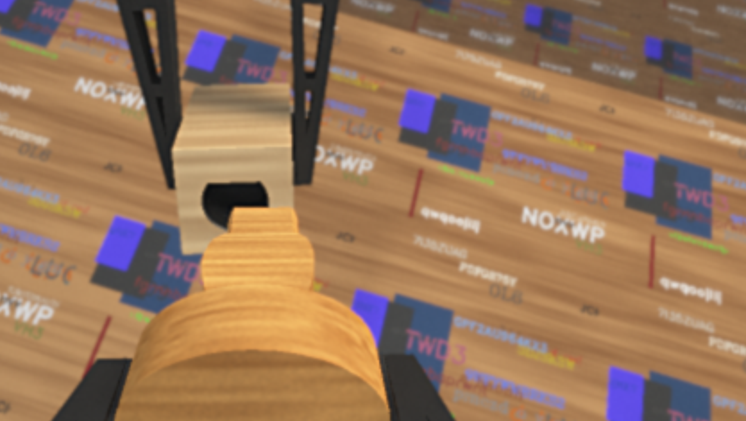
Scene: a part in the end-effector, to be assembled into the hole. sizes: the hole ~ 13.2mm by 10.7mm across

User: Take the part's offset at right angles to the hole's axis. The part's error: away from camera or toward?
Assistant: Toward the camera.

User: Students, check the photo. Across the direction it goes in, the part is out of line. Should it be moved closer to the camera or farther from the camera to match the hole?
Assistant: Farther

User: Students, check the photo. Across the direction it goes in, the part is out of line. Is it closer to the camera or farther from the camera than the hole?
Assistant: Closer

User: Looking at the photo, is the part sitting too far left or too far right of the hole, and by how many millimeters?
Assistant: Too far right, 5.5 mm

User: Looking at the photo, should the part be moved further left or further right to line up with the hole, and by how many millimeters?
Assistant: Further left, 5.5 mm

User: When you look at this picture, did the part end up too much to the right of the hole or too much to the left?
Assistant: right

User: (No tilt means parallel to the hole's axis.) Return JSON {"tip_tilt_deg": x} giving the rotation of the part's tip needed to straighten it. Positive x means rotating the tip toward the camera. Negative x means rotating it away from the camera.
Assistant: {"tip_tilt_deg": 3}
